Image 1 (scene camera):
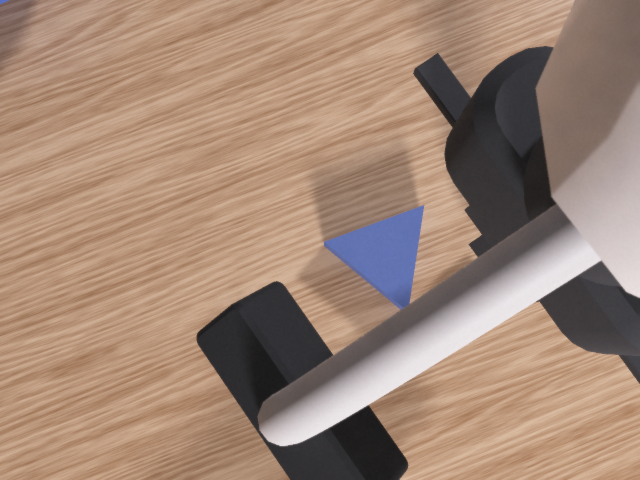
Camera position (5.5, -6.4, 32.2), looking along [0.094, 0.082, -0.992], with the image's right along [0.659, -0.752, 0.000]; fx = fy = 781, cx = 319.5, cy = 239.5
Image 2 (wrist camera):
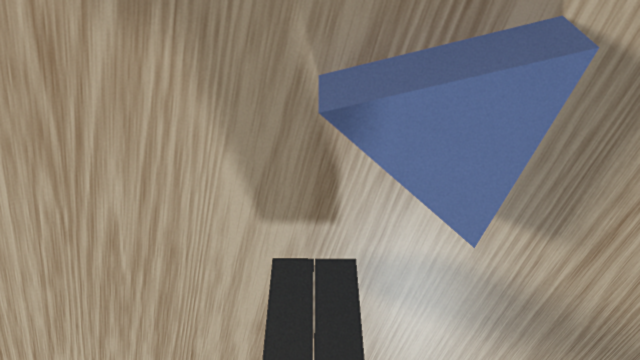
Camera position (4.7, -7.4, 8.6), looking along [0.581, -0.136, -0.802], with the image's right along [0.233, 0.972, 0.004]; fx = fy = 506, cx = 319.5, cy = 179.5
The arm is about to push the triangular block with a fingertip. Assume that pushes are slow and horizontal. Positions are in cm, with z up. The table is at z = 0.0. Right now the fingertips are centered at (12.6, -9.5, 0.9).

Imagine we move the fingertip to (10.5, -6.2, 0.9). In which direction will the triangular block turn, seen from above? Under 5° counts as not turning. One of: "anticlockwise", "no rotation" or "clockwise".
anticlockwise

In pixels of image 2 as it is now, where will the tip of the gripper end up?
(454, 167)

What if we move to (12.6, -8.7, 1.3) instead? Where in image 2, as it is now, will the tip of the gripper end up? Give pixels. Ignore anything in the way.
(348, 281)

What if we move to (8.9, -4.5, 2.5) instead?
(599, 116)
